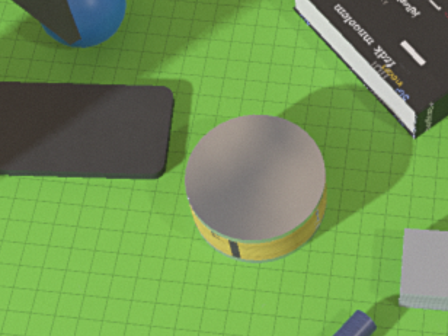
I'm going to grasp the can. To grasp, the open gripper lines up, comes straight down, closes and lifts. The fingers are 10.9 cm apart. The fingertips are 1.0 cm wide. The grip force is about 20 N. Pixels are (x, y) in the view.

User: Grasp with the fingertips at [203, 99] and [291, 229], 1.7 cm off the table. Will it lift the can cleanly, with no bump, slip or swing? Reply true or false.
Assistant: false
